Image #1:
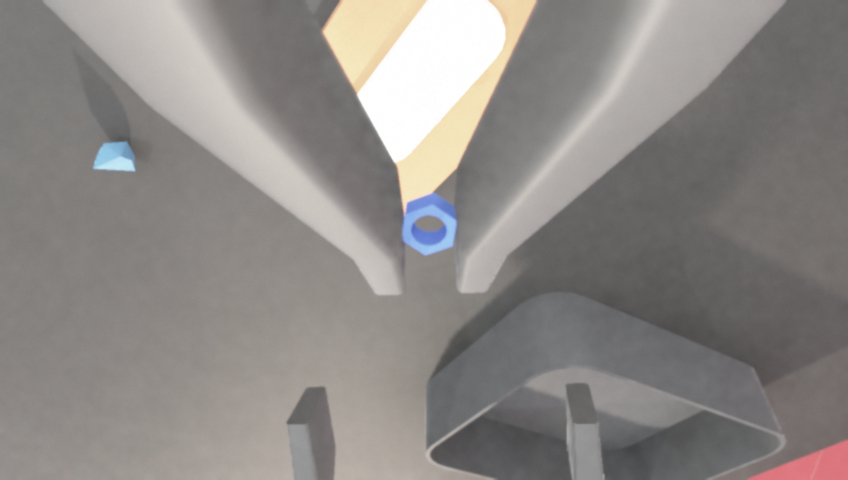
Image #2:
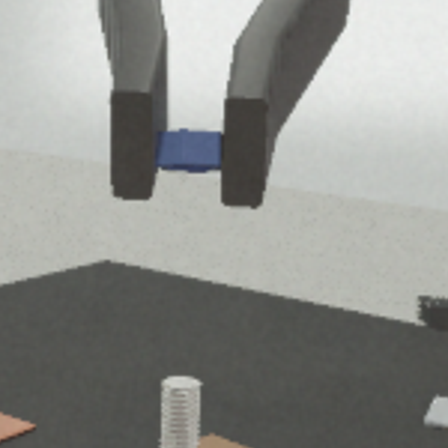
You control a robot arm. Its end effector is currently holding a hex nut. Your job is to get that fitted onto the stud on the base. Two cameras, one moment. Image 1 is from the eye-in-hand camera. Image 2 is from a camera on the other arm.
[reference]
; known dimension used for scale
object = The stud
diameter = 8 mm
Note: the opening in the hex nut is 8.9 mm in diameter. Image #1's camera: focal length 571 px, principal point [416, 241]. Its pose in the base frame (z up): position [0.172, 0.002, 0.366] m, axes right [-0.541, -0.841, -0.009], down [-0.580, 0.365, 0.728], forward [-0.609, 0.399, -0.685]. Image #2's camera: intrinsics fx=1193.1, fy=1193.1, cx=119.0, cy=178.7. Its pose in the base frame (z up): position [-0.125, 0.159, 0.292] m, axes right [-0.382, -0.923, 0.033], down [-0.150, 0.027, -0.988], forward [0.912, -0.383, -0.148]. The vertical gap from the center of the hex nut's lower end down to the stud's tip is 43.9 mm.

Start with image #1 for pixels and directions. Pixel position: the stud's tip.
[428, 116]

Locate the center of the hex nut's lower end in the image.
[429, 217]

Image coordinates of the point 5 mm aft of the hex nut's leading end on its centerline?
[429, 226]

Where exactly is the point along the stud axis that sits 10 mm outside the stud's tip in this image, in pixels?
[428, 135]

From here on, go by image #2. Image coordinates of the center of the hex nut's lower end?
[190, 168]

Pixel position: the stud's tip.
[181, 382]

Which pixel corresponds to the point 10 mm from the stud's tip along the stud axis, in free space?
[183, 334]

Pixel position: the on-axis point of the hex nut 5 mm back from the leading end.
[191, 143]

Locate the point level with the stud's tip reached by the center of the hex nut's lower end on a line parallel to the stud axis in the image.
[181, 383]

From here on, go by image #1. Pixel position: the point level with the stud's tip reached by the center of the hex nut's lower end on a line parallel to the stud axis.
[428, 118]

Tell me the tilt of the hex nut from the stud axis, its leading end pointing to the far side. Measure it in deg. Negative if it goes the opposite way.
14.8

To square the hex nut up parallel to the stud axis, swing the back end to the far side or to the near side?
Far side

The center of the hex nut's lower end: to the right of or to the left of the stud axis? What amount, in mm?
0.0 mm

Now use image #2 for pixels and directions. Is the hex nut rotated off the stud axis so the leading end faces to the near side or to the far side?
Near side

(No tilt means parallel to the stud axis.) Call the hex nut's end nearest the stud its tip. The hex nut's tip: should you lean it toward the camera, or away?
away
